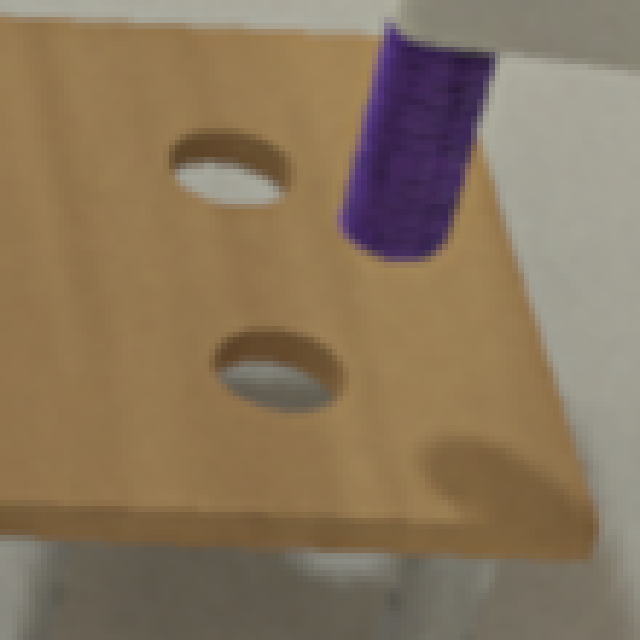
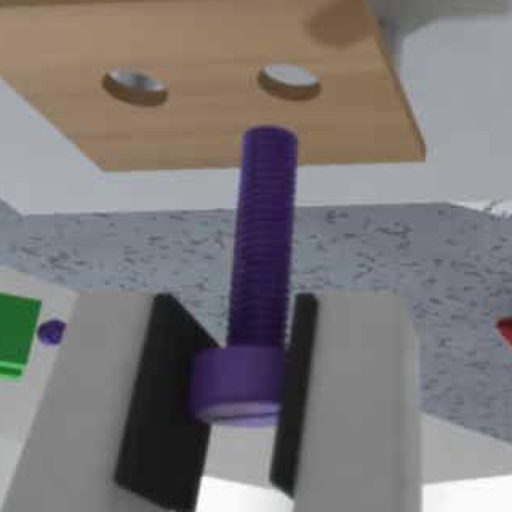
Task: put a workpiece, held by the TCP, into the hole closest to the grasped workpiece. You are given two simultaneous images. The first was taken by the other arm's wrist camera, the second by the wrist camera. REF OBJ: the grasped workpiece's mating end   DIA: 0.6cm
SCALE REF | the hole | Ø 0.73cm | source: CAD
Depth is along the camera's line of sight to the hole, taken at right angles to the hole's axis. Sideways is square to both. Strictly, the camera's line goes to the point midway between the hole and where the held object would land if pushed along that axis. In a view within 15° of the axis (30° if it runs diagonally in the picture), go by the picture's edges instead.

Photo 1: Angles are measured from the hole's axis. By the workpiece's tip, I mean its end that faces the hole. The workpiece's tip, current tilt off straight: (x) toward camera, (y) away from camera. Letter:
y
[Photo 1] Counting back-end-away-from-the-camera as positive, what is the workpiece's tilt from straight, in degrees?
-4 degrees
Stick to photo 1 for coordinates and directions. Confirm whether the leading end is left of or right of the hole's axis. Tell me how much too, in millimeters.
Right, 3.9 mm
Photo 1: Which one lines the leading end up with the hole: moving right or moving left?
Left
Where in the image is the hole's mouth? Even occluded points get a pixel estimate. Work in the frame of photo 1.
(280, 370)
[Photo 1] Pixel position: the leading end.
(393, 228)
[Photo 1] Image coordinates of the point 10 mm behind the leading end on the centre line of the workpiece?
(434, 72)
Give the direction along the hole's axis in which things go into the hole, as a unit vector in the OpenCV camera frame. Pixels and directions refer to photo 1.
[-0.08, 0.69, 0.72]
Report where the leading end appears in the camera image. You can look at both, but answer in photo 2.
(271, 138)
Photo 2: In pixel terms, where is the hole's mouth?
(289, 83)
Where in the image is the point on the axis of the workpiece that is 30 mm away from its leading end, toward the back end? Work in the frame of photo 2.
(251, 407)
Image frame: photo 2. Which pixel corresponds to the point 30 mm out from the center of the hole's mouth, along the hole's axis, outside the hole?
(254, 324)
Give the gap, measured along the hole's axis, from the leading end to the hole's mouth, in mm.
9.9 mm
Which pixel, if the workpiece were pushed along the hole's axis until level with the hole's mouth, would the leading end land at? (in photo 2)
(282, 63)
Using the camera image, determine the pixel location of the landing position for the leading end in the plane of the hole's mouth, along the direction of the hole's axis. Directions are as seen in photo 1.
(353, 379)
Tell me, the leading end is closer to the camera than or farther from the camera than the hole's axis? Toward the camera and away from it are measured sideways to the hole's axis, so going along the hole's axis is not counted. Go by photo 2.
Closer
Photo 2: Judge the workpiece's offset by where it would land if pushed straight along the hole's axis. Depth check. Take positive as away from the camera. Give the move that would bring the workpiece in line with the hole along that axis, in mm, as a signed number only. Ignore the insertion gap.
+3.8
